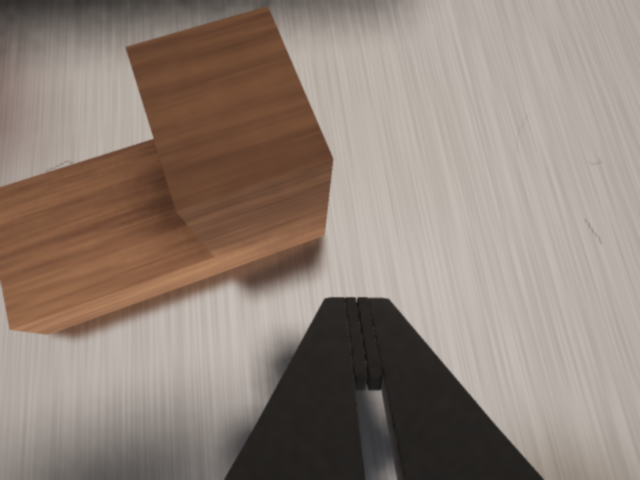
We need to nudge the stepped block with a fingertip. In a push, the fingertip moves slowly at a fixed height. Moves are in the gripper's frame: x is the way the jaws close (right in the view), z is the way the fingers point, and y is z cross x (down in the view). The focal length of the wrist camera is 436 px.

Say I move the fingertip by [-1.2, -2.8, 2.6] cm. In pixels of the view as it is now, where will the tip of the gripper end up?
[302, 145]

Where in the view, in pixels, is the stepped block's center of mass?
[194, 186]

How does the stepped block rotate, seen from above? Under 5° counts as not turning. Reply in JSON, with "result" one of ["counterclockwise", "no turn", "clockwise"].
{"result": "counterclockwise"}
